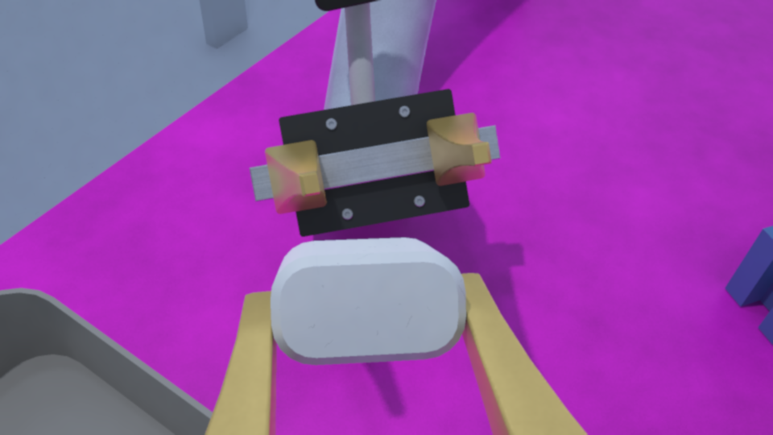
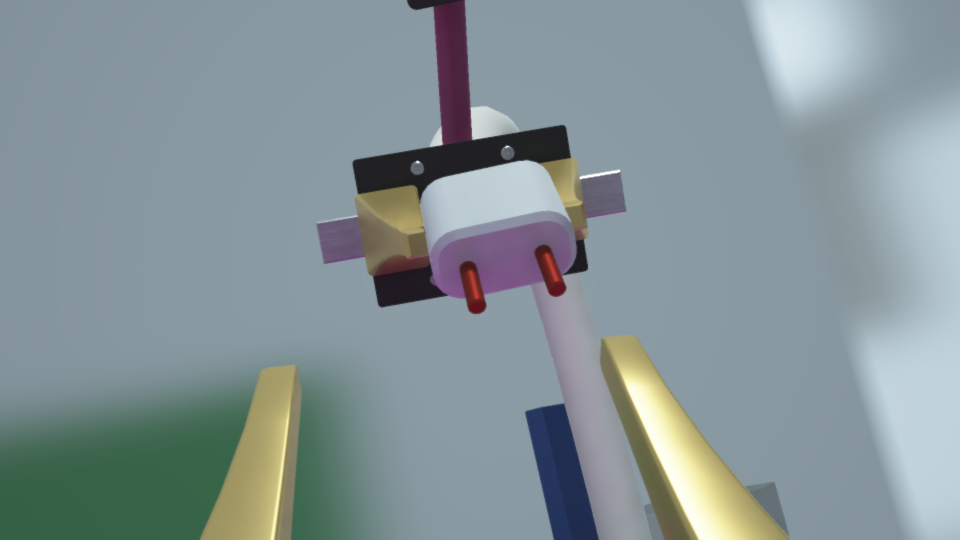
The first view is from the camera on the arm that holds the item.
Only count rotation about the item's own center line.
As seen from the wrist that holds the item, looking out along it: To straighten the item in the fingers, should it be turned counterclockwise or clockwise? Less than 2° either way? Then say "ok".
counterclockwise
